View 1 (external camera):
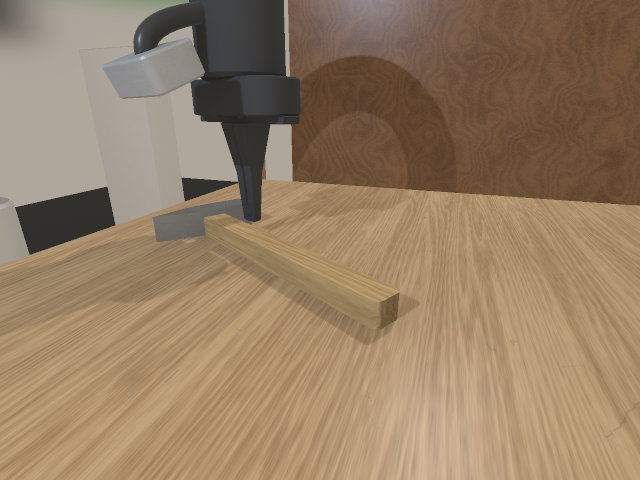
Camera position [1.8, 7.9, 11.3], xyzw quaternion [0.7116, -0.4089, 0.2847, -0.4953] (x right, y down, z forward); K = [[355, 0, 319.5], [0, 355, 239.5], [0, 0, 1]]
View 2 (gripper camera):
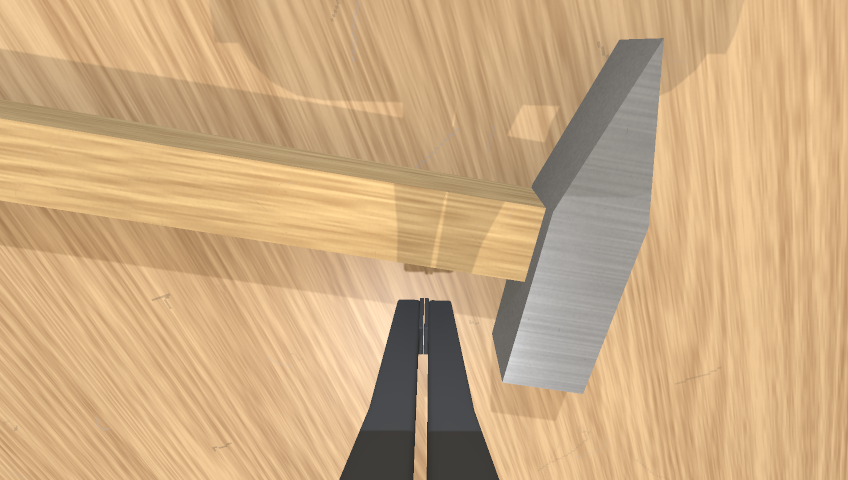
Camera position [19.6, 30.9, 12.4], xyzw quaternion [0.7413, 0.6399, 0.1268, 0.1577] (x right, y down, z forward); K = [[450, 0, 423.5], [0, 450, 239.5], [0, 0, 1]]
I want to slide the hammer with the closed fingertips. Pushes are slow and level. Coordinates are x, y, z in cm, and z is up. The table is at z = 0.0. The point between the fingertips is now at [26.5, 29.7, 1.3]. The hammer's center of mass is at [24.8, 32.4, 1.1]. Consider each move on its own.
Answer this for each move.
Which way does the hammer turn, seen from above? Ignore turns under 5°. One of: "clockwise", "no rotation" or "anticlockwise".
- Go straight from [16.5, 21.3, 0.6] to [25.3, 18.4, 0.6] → anticlockwise
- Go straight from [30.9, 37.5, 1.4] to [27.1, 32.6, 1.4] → clockwise
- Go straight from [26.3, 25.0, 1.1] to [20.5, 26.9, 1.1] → clockwise
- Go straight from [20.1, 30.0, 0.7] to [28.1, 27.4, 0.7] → anticlockwise
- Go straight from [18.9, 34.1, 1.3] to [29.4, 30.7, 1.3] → anticlockwise
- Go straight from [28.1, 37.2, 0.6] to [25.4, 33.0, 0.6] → no rotation
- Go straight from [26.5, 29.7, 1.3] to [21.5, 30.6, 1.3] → clockwise
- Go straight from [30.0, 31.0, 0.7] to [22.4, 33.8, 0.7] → anticlockwise
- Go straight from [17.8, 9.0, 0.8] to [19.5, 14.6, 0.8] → no rotation
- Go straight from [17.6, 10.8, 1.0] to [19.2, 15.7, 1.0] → no rotation
